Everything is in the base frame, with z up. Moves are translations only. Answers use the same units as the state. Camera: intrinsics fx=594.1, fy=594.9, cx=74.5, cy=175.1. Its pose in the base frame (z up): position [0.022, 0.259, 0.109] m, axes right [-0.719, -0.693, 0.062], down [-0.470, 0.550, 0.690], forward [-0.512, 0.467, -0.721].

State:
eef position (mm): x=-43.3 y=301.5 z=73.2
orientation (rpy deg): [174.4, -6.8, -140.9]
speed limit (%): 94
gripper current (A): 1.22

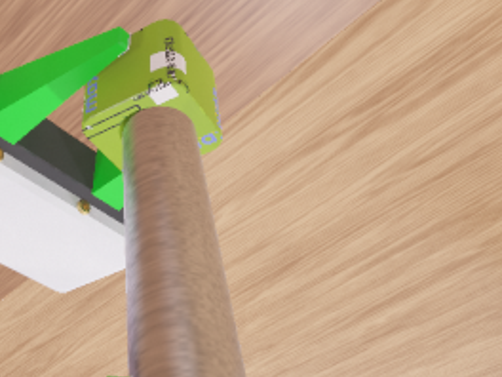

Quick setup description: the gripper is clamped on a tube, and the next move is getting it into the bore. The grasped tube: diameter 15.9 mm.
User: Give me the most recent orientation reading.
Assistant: [174.4, -6.8, -140.9]
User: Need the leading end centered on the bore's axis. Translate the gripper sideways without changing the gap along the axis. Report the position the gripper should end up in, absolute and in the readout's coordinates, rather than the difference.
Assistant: x=-50.8 y=309.2 z=71.8
